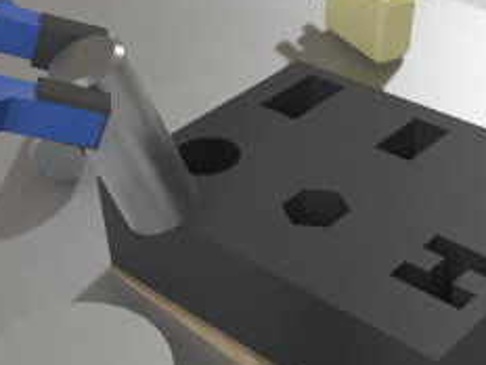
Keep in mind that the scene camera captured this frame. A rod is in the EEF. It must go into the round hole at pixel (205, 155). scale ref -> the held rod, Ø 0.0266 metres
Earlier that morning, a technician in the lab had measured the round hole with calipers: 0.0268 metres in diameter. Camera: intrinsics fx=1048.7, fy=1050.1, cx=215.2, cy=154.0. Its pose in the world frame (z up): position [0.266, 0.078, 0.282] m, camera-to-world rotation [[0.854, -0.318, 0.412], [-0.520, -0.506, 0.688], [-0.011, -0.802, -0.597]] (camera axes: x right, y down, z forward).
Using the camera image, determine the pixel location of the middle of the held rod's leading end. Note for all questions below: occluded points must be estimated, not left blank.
(164, 209)
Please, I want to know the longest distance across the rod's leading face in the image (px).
65 px
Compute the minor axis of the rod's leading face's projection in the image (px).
40 px
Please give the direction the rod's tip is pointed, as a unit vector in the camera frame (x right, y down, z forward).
[0.35, 0.72, 0.60]
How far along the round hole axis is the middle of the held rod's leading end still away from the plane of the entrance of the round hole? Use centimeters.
0.57 cm
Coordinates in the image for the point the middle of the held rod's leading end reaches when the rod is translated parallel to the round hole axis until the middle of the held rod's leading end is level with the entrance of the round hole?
(166, 223)
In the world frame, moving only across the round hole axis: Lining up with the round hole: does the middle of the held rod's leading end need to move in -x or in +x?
+x
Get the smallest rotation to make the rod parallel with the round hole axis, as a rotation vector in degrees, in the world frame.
[2, 17, -2]
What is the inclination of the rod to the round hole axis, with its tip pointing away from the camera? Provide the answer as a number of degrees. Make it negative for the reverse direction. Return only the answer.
5.5
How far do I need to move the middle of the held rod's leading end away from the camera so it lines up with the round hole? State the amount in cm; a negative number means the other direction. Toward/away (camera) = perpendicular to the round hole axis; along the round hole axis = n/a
4.02
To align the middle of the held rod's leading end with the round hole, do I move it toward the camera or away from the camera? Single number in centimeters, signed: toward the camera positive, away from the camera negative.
-4.02
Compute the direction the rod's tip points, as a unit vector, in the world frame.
[0.32, -0.13, -0.94]
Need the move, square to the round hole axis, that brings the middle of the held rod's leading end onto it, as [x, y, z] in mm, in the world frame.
[32.8, 28.6, -2.0]
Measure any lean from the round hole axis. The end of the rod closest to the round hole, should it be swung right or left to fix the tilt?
It should be swung left.
